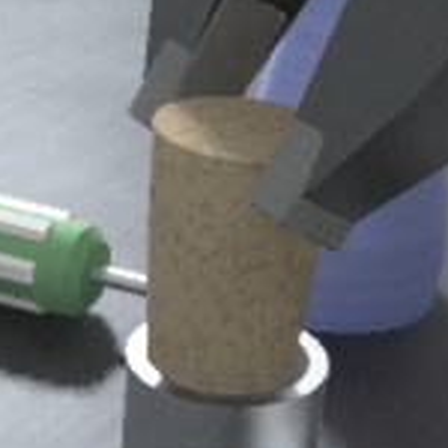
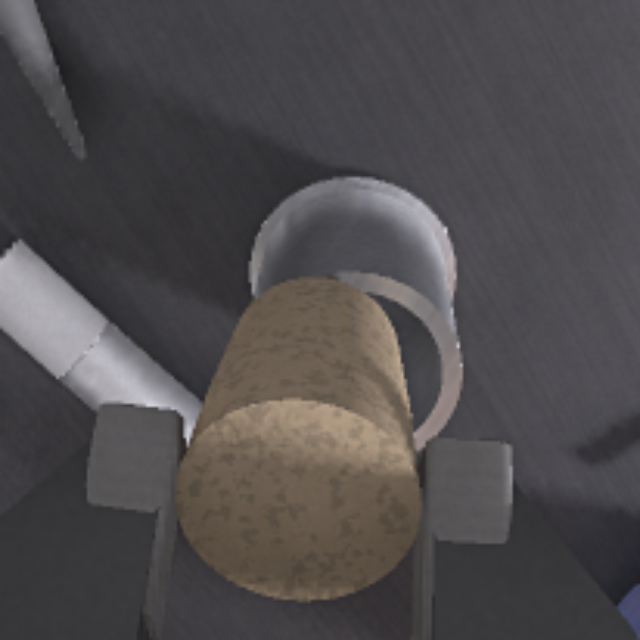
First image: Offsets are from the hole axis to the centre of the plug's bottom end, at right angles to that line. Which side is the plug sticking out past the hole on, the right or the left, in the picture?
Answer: left
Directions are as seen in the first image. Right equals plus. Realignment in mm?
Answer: 1.2 mm
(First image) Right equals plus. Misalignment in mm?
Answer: -1.2 mm
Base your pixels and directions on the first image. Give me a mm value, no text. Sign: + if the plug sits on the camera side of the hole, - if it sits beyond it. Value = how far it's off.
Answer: 7.1
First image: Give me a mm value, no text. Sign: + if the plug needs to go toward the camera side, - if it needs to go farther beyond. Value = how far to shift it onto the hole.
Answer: -7.1
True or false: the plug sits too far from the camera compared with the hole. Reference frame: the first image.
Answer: False
